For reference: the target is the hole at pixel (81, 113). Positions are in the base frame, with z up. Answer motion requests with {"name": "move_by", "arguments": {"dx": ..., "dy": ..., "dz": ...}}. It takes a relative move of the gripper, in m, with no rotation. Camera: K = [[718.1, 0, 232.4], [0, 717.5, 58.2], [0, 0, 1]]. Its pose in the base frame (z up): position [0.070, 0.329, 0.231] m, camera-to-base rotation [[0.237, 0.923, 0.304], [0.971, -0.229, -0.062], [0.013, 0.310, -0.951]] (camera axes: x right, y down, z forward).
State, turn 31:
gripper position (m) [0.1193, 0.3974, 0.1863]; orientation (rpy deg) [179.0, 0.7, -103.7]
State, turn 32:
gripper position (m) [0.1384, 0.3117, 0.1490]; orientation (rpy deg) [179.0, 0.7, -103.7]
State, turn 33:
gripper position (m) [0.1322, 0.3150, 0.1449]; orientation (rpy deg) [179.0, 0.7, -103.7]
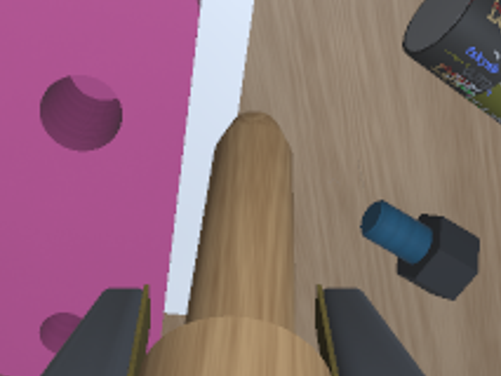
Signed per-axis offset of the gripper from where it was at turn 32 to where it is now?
[-0.0062, 0.0033, -0.0041]

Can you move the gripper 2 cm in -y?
{"name": "move_by", "arguments": {"dx": 0.0000, "dy": -0.0200, "dz": 0.0000}}

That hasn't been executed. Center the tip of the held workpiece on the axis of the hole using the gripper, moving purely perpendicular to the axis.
{"name": "move_by", "arguments": {"dx": -0.0120, "dy": -0.0317, "dz": 0.0000}}

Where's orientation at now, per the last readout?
[179.0, 0.7, -103.7]
